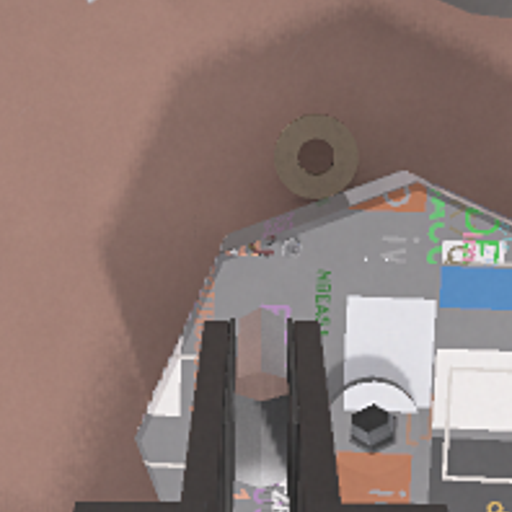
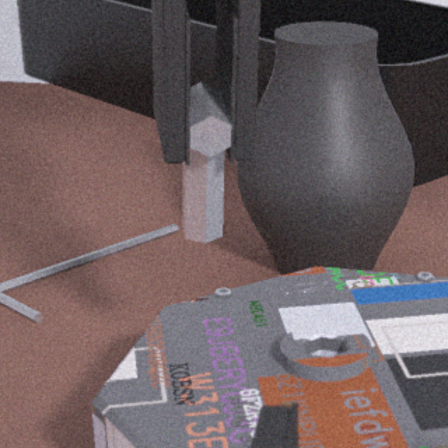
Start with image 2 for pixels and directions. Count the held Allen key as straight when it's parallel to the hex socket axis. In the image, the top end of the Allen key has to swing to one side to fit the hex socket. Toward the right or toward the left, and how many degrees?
Toward the left, 3°

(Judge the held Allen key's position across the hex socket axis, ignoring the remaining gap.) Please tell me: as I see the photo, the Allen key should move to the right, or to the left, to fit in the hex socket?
To the right

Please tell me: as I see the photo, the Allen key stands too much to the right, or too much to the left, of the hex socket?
Too much to the left

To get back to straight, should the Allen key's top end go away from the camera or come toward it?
Away

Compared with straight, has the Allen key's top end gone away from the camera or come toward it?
Toward

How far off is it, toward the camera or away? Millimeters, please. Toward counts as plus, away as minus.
-21.4 mm
